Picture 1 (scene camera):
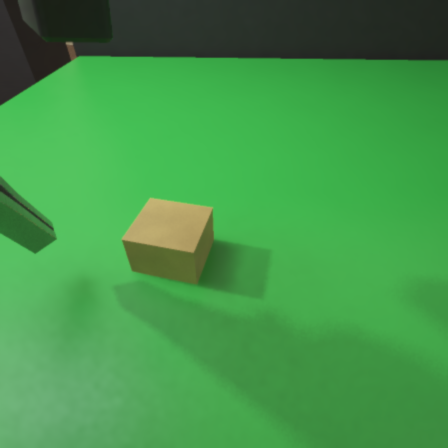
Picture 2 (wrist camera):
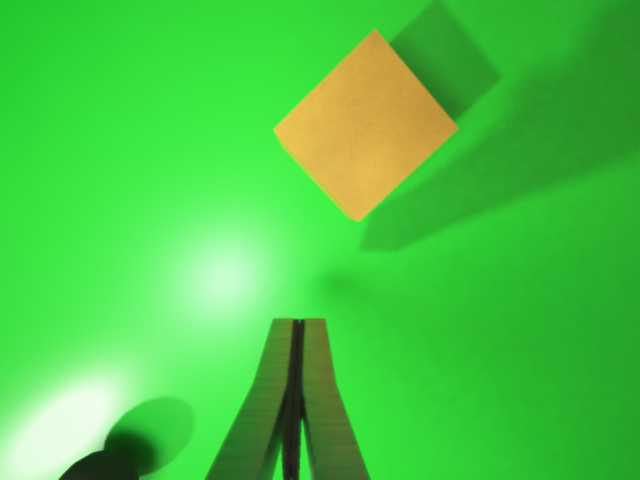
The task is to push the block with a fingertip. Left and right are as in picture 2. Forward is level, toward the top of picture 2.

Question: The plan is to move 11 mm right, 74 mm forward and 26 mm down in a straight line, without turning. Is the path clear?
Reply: No
